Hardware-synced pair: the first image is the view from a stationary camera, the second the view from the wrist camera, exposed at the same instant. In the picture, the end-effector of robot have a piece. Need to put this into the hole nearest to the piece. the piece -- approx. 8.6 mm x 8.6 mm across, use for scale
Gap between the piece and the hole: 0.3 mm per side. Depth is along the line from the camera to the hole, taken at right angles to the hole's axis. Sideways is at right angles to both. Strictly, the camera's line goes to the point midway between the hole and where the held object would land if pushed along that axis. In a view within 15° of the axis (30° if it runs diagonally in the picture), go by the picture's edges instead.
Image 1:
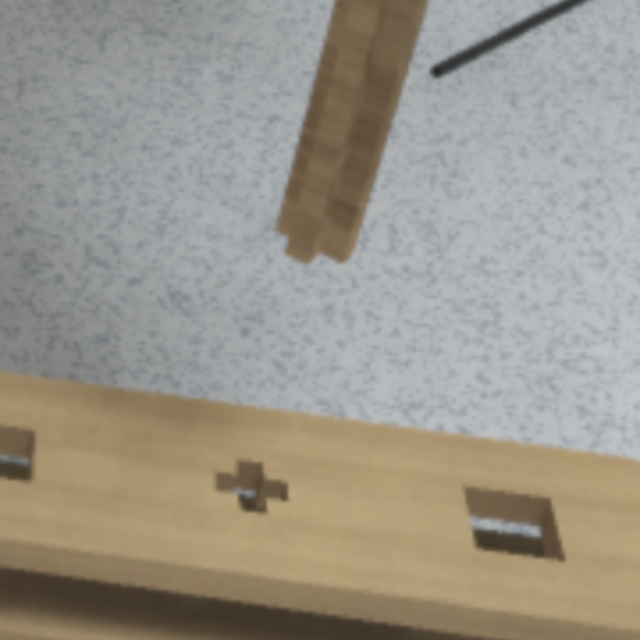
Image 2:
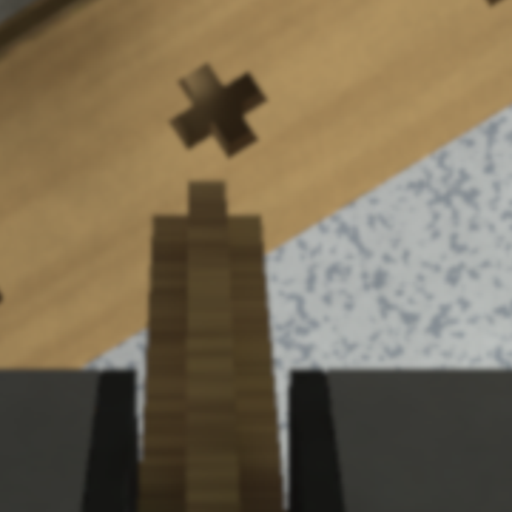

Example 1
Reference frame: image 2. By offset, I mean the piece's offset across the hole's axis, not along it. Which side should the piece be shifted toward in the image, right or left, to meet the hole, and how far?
Right, 1.0 mm
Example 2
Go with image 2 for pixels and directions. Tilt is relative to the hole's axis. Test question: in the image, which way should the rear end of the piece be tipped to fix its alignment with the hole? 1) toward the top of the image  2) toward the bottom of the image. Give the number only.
1
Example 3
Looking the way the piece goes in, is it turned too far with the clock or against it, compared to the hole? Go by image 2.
With it
